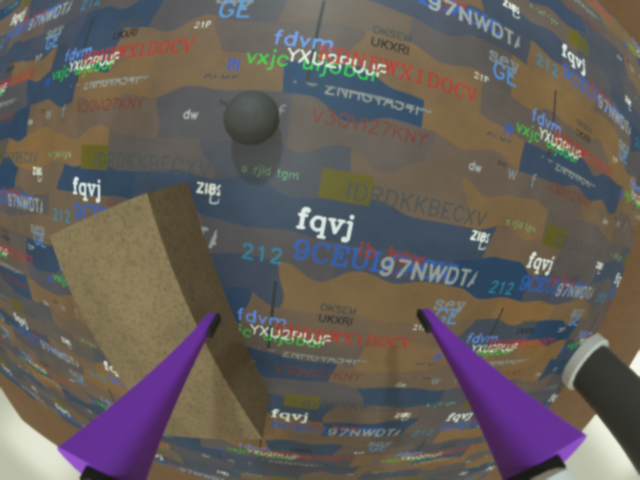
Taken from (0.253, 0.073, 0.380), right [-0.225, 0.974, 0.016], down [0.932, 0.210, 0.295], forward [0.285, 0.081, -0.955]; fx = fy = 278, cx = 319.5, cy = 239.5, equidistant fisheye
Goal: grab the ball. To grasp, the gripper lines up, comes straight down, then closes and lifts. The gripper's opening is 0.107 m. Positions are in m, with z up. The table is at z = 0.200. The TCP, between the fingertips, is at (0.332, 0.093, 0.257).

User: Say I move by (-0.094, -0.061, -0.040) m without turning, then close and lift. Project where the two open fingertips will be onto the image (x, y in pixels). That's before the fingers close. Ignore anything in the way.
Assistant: (172, 127) and (344, 113)

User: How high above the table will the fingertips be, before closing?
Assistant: 0.017 m

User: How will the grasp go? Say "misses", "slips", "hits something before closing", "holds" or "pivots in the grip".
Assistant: holds
